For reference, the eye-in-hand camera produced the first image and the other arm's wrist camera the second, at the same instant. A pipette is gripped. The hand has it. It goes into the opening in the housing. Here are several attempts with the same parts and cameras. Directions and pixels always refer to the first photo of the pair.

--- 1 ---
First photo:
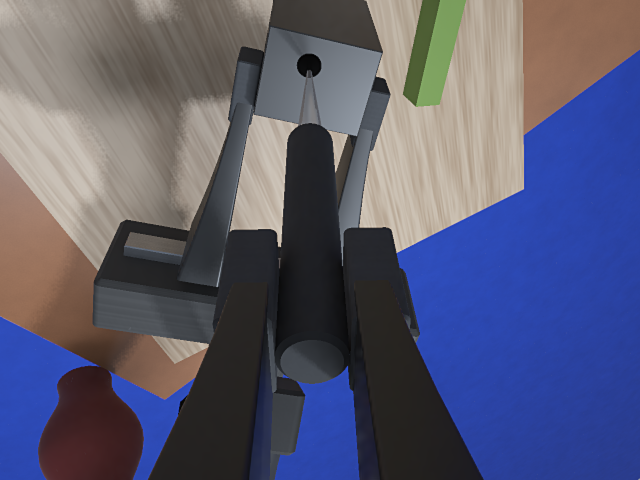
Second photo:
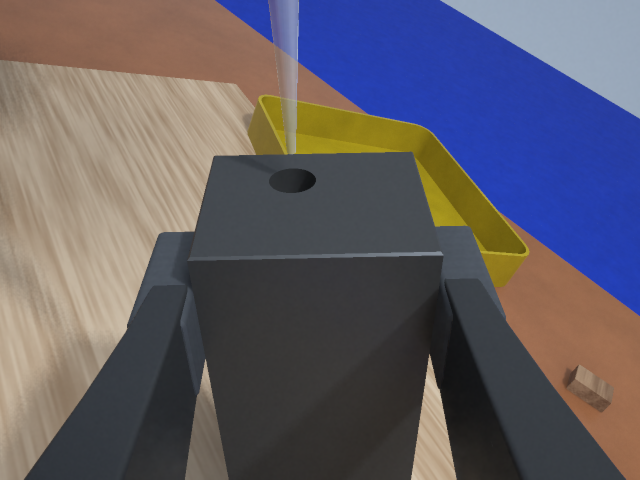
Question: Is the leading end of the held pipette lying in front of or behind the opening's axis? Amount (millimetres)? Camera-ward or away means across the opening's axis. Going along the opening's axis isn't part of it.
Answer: behind, 0.2 mm
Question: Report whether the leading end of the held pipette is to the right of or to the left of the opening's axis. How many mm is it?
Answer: 0.0 mm
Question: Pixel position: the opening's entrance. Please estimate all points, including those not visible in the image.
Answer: (309, 65)
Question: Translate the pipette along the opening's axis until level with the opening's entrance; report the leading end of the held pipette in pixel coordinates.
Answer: (309, 66)

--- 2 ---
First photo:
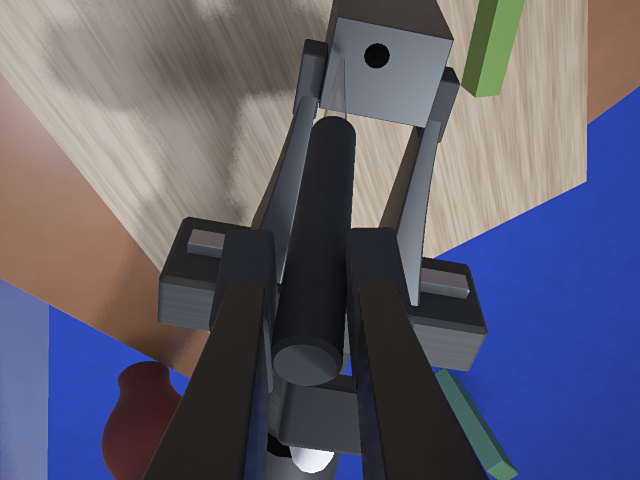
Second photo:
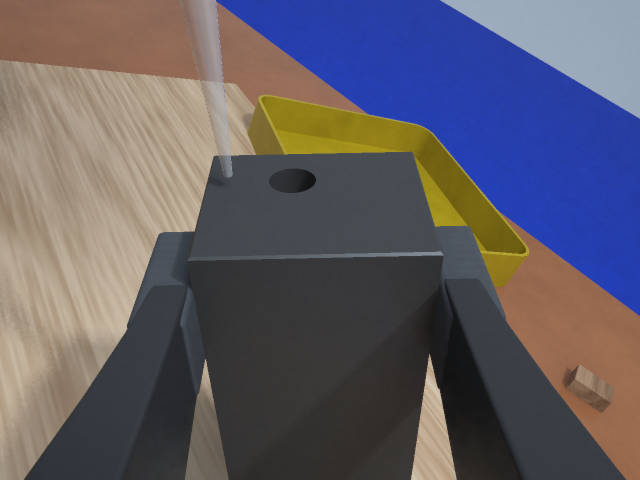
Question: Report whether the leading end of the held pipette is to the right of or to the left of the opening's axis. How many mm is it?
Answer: left, 11.8 mm
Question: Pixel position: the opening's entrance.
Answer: (376, 56)
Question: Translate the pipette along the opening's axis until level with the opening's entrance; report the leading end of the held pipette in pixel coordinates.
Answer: (342, 56)

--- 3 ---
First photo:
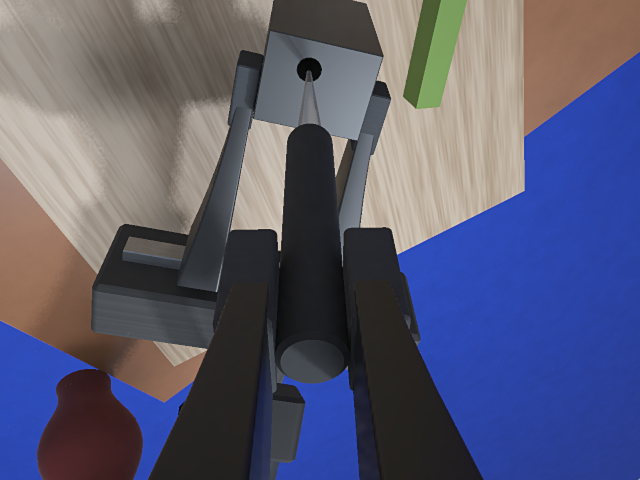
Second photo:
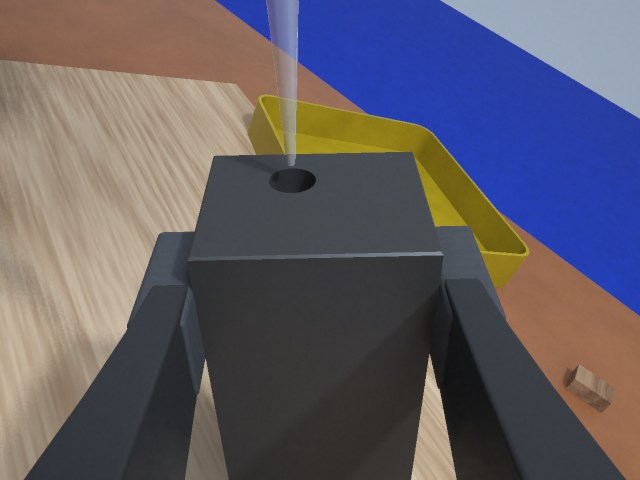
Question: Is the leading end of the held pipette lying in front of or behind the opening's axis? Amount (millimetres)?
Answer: in front, 0.2 mm
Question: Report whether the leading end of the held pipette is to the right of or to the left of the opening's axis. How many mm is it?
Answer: left, 0.1 mm
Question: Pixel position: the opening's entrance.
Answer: (309, 69)
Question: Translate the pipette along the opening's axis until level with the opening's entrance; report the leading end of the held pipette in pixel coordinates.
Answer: (308, 69)

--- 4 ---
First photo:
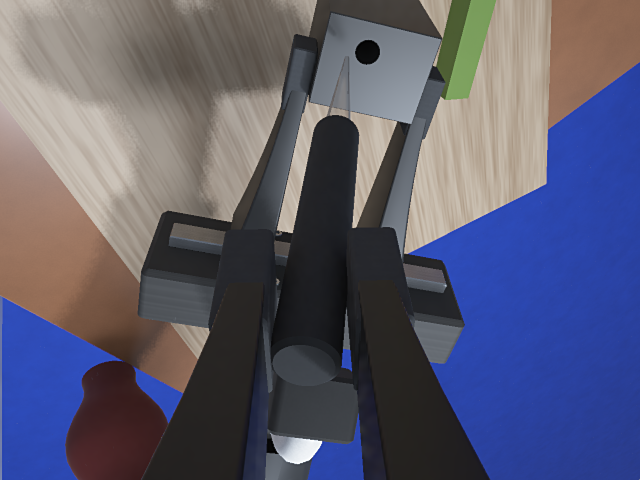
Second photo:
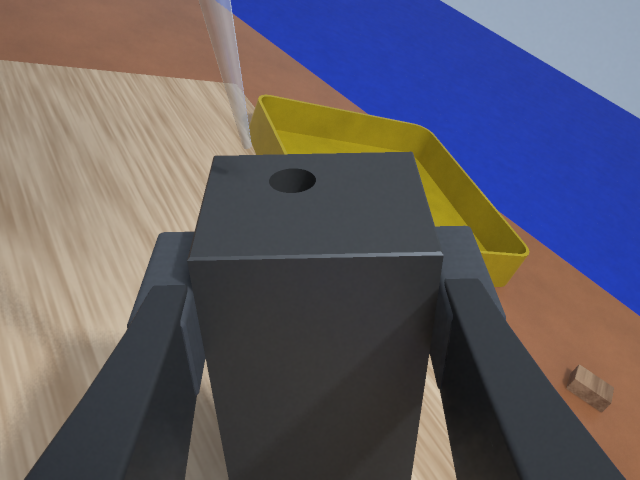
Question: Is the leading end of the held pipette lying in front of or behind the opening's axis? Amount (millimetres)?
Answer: in front, 2.6 mm
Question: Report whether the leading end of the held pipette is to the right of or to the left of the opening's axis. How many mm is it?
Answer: left, 7.4 mm
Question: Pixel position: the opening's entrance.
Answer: (367, 52)
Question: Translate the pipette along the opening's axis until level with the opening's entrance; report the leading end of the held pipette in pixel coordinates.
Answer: (345, 50)

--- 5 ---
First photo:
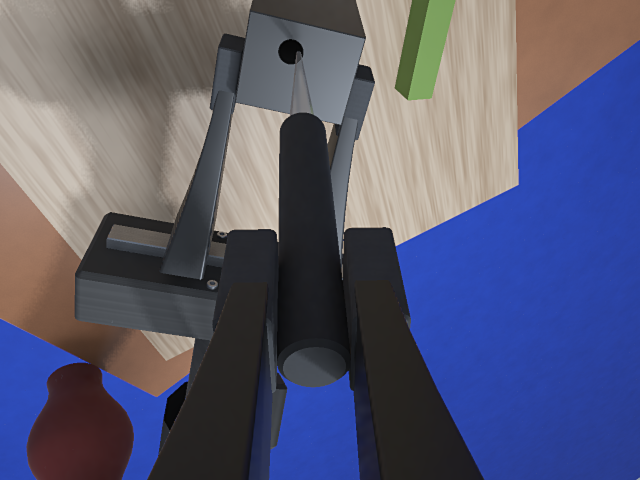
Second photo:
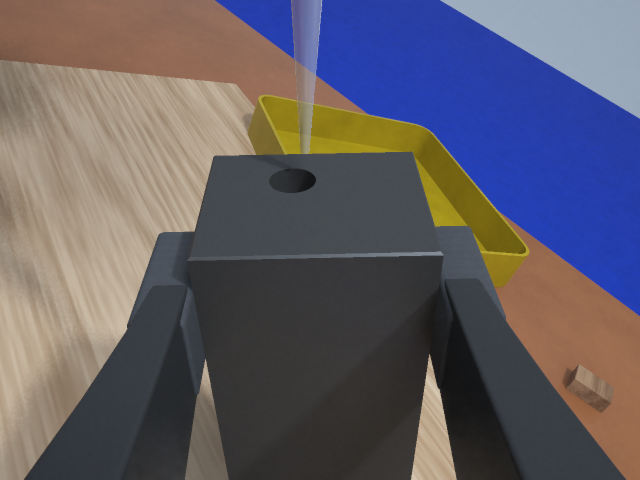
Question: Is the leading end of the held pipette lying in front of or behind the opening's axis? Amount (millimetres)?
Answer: in front, 1.3 mm
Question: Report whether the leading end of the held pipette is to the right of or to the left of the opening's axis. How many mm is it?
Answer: right, 2.7 mm
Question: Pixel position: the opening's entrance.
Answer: (290, 52)
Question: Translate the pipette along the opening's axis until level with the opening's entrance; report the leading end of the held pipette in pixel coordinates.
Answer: (298, 48)
